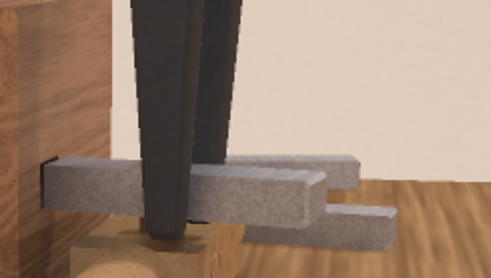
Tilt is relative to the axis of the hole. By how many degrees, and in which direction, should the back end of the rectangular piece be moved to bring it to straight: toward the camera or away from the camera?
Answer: 8°, away from the camera
